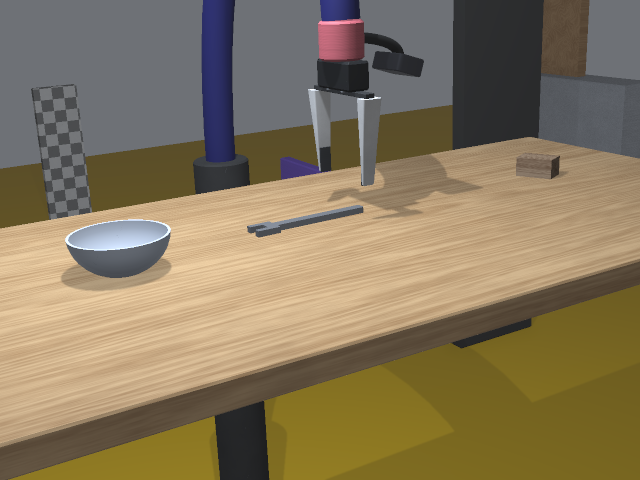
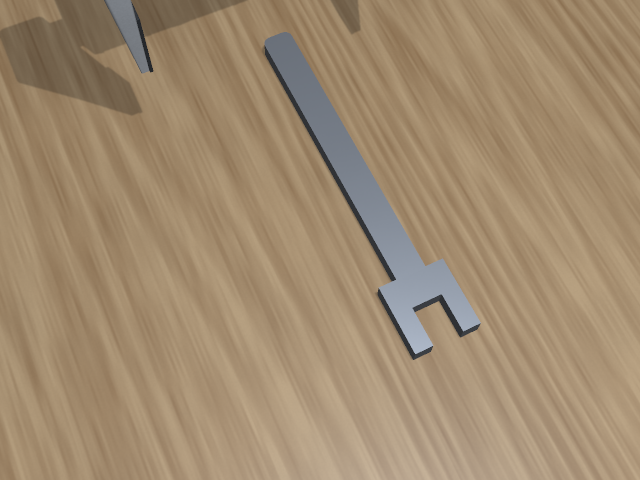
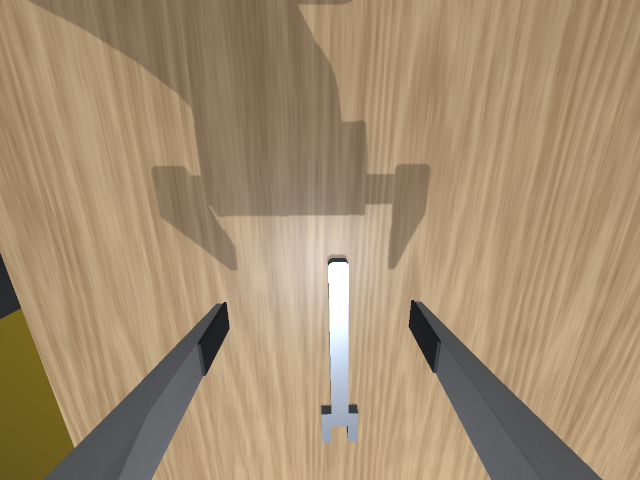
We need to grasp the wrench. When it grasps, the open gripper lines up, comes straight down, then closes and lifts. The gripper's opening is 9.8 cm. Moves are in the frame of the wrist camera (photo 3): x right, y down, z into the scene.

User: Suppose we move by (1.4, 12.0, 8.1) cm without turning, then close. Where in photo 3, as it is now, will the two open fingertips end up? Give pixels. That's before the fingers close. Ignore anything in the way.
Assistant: (277, 430) and (394, 429)

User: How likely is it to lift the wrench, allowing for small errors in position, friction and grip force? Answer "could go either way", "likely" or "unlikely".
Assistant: likely

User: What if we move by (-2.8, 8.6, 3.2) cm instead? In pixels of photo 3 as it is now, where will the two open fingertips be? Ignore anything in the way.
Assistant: (202, 431) and (350, 430)

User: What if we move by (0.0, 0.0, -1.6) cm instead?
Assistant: (216, 324) and (421, 322)

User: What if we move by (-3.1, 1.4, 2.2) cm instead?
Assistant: (190, 327) and (347, 325)

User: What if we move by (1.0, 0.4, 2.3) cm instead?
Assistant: (256, 310) and (412, 309)
